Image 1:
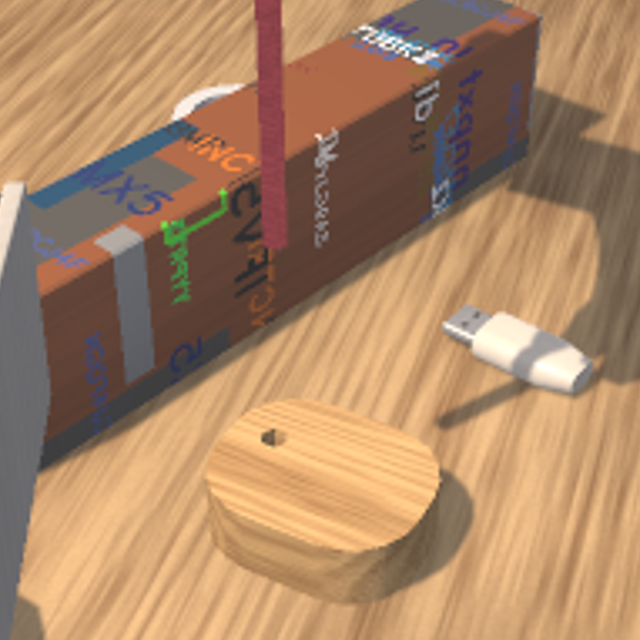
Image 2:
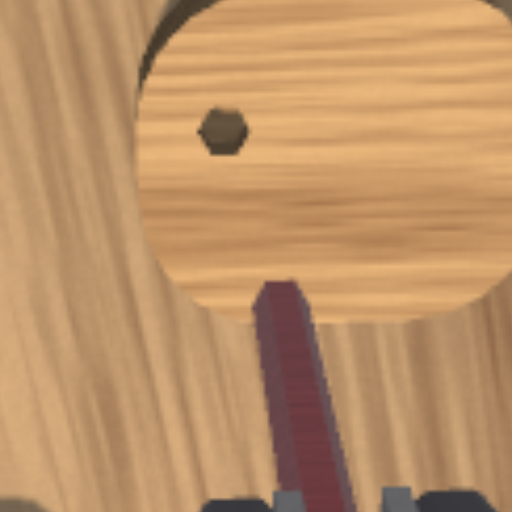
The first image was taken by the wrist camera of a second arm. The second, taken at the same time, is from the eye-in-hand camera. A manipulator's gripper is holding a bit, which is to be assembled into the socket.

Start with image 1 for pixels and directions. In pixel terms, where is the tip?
[274, 243]

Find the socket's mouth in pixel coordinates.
[274, 437]

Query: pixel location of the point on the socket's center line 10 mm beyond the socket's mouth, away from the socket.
[273, 388]

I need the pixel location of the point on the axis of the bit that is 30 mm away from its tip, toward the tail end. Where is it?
[269, 42]

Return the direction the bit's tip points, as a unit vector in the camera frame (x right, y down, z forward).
[0.02, 0.80, 0.60]

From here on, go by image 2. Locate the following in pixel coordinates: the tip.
[280, 303]

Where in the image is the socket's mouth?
[224, 131]

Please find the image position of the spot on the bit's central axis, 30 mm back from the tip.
[315, 485]

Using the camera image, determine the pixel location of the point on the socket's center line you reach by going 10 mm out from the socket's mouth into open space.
[229, 161]

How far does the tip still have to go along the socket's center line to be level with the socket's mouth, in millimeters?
38.5 mm

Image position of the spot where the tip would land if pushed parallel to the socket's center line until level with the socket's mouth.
[249, 157]

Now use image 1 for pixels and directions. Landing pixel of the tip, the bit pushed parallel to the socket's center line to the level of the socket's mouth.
[278, 450]

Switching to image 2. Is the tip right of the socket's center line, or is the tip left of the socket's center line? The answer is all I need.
right

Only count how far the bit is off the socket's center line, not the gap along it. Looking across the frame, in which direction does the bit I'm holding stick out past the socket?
To the right.
